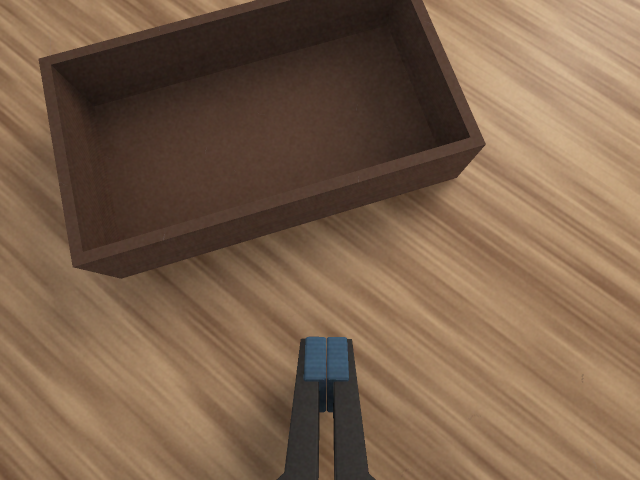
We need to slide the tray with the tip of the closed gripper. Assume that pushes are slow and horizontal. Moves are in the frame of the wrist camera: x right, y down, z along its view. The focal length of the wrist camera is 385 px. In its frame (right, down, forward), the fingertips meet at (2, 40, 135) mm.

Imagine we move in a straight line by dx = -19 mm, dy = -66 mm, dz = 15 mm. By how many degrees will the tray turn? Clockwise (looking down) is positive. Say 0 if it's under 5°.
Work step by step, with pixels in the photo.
The push goes from (326, 354) to (277, 172).
In the photo, it goes mostly up.
The center of mass is at (262, 128).
The push's line passes through the center of mass.
Pushing up, through the center of mass, slides it with almost no turn.
Answer: 0

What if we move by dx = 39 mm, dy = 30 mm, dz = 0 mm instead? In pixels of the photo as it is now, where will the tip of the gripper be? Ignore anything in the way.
(437, 440)
